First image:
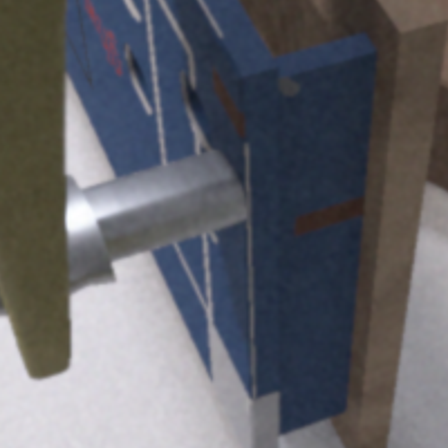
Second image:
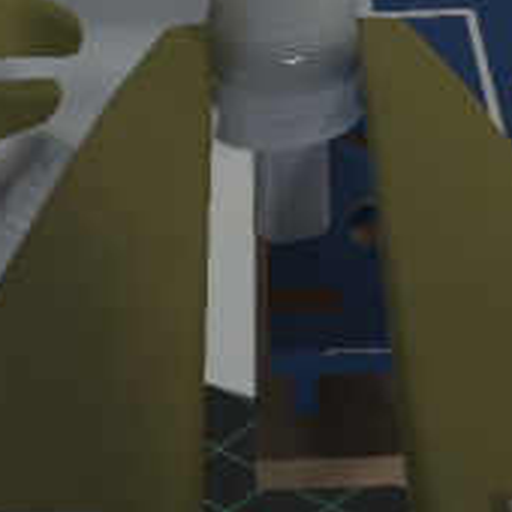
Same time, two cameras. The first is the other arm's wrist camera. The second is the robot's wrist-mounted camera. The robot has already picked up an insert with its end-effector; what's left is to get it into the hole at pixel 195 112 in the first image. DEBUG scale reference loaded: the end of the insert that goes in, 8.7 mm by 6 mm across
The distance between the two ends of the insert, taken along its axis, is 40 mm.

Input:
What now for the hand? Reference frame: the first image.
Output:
Turn the insert 11° clockwise, as seen from its rear end. Shift the insert 9 mm toward the top of the picture and 8 mm to the far side. Then guide it straight in.
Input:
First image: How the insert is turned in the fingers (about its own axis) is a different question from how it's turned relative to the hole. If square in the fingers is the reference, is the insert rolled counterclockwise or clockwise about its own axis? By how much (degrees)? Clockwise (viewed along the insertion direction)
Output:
Counterclockwise, 11°
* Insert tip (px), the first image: (231, 184)
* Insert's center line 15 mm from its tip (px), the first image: (98, 225)
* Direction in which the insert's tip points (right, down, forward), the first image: [0.91, -0.32, 0.26]
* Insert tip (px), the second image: (292, 222)
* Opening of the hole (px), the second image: (389, 220)
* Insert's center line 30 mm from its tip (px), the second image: (284, 23)
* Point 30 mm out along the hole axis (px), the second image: (392, 21)
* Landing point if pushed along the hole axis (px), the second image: (292, 223)
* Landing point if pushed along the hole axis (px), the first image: (233, 184)
